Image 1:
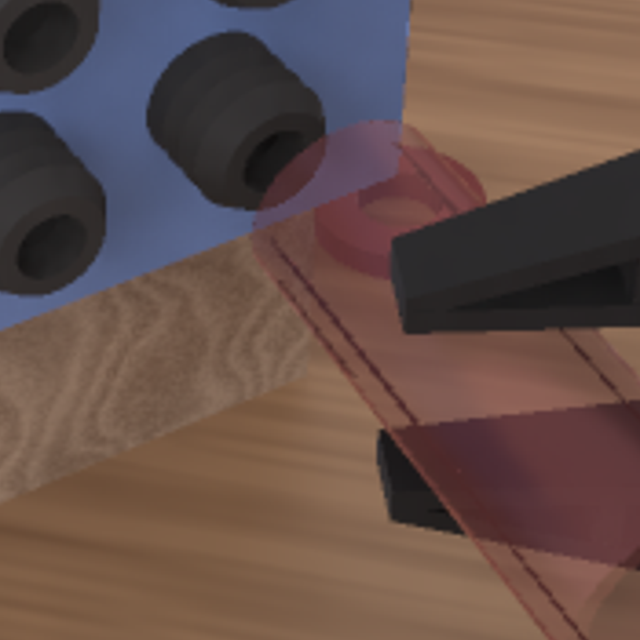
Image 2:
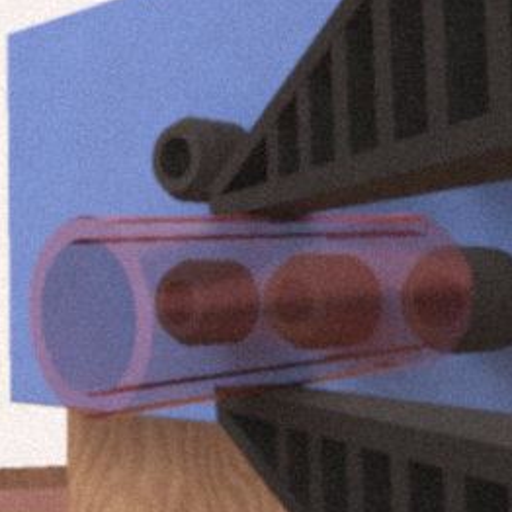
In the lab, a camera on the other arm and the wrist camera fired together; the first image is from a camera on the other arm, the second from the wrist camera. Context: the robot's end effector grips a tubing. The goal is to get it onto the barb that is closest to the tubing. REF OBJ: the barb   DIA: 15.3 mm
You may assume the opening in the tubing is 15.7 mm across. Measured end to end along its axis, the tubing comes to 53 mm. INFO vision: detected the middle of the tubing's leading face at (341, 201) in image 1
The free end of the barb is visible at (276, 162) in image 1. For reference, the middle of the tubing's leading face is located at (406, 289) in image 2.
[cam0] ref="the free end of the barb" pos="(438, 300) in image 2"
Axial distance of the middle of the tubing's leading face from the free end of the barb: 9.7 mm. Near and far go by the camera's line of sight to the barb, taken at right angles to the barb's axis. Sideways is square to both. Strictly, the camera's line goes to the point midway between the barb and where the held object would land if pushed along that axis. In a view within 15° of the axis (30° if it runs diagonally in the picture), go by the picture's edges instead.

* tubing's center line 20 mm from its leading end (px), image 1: (453, 335)
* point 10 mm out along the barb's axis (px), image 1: (331, 218)
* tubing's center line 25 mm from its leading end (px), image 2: (276, 300)
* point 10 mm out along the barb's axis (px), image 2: (396, 301)
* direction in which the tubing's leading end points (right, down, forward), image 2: [0.77, -0.01, 0.64]
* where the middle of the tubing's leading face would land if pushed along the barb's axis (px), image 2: (446, 289)
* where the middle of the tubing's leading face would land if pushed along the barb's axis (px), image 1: (287, 146)

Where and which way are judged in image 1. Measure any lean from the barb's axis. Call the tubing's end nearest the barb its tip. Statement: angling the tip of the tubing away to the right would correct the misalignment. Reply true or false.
false

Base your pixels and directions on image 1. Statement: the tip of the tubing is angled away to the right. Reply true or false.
true

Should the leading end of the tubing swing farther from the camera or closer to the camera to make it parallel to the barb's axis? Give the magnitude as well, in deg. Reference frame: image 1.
0.5 degrees farther

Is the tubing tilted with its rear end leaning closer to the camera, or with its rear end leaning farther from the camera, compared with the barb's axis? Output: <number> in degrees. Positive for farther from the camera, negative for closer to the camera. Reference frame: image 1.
0.5

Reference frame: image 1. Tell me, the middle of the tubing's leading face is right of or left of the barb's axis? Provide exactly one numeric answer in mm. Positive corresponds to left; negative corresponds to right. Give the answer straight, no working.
-1.9

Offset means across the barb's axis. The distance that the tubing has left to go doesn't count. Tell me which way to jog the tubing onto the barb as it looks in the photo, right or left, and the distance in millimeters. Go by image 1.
Left, 1.9 millimeters

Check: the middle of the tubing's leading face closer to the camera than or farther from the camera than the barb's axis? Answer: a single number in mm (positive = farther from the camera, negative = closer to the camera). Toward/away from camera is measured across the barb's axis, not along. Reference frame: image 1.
-0.5

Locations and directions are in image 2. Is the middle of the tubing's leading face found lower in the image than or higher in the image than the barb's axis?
higher

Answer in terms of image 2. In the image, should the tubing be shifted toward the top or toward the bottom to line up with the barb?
Toward the bottom

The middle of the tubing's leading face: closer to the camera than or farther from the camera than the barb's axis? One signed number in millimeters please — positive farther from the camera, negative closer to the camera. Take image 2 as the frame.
-1.3
